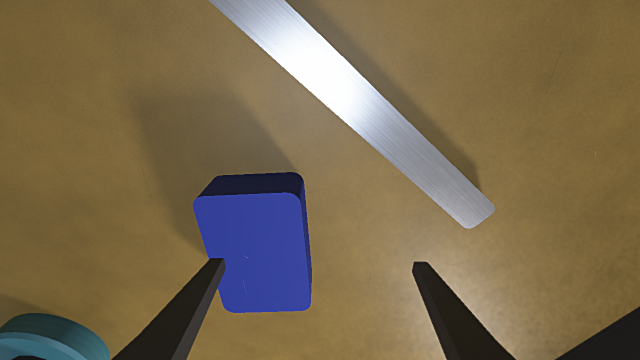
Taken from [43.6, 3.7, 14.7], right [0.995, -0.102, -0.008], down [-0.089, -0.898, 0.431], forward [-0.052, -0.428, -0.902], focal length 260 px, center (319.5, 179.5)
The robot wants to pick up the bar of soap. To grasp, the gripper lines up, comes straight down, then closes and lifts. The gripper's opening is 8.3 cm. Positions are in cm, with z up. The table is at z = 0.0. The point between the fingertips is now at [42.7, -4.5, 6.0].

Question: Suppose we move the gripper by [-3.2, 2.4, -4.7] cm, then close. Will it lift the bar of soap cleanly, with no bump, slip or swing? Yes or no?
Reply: No
